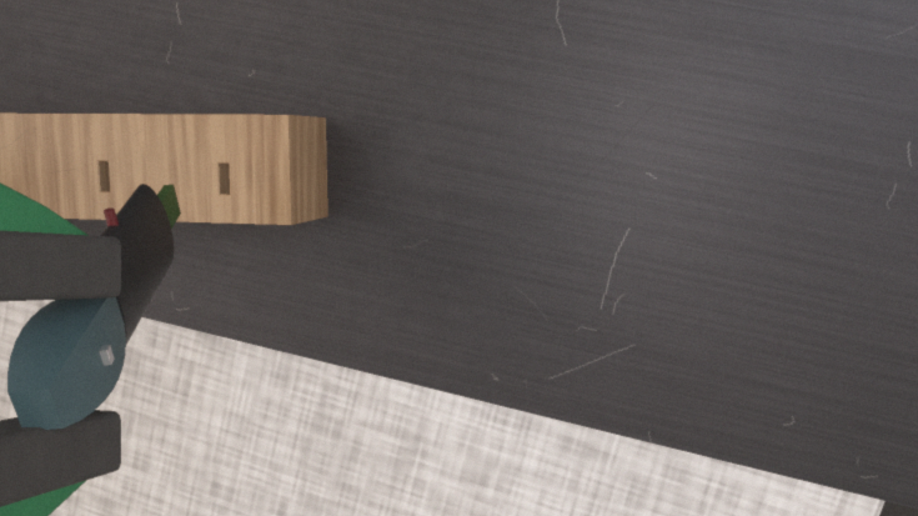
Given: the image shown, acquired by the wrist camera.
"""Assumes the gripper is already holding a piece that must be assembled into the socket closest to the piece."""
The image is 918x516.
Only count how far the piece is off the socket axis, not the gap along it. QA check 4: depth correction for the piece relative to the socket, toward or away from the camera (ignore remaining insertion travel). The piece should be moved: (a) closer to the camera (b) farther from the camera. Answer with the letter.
a
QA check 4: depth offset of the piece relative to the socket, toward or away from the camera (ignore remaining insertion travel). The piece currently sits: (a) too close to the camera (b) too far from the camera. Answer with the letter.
b
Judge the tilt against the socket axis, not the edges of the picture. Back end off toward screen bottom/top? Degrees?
Toward screen bottom, 21°
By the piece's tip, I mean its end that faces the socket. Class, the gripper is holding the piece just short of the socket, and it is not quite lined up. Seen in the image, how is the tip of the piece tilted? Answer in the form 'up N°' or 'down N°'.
up 21°
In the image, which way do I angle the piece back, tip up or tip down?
Tip down
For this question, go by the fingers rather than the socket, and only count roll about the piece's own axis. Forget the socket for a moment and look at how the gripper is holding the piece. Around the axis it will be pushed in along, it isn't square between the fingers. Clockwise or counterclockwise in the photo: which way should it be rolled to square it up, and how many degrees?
clockwise, 6 degrees
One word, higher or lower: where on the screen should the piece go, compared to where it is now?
higher
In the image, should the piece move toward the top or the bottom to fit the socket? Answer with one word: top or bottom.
top
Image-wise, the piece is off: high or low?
Low
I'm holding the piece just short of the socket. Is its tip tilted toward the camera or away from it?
Away from the camera.
